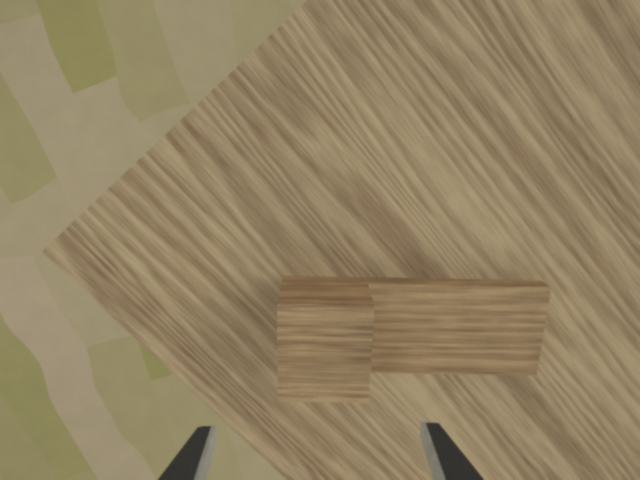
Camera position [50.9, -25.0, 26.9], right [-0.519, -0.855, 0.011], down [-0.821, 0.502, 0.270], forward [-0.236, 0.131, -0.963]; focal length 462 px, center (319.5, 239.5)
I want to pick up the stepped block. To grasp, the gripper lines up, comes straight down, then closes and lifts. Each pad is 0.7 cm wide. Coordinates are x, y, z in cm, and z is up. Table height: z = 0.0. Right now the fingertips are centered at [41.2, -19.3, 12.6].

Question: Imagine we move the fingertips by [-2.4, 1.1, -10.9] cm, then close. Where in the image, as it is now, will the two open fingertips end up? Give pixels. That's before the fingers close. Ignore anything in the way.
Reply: [260, 349] and [383, 347]

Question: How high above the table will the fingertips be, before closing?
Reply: 1.7 cm

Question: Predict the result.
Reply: It's held firmly, and lifts cleanly.
